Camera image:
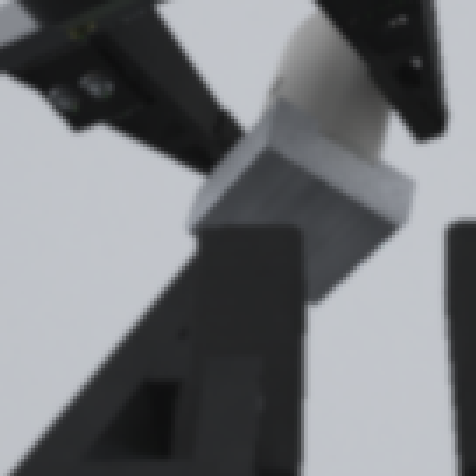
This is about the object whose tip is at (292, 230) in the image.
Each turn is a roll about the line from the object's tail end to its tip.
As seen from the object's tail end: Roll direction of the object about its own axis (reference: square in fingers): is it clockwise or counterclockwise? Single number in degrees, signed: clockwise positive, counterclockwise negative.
+25
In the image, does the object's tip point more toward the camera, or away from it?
Toward
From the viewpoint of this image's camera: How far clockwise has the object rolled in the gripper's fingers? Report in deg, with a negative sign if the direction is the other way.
-25
